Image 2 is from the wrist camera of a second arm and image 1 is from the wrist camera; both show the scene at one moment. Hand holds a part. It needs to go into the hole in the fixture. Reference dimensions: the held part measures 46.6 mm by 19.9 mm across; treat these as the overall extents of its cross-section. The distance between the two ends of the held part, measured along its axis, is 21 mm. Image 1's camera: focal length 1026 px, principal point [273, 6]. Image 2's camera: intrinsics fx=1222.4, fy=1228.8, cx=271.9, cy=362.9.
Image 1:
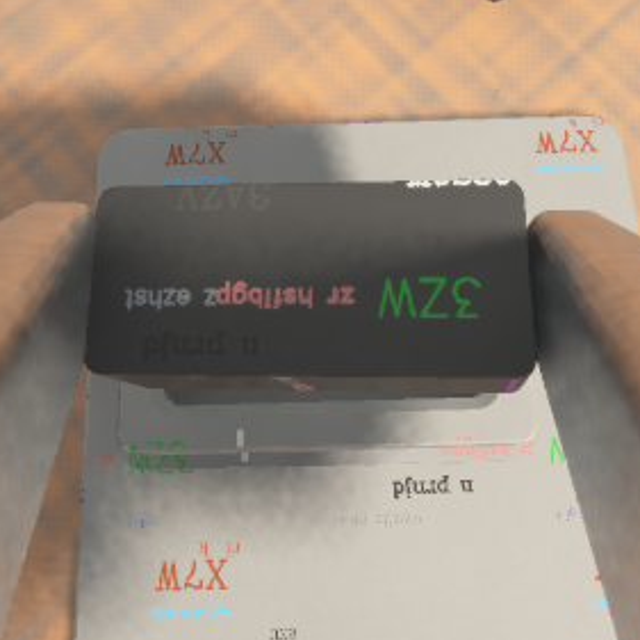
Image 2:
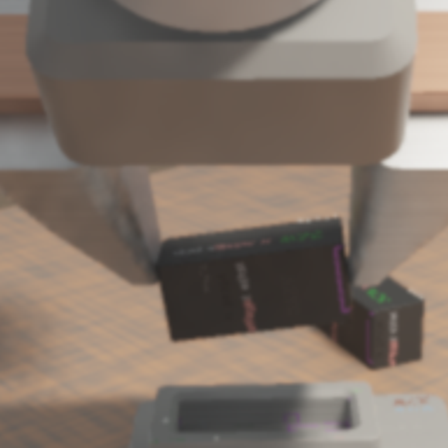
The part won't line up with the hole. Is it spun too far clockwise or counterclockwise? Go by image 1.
It's spun 3° too far clockwise.

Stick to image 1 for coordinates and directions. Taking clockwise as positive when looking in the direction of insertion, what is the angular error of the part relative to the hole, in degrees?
3°

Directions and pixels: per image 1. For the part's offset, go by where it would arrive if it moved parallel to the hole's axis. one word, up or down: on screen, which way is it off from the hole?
down

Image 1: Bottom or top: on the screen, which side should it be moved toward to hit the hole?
top

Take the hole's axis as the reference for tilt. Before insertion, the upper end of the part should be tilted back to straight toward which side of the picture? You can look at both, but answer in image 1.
Right
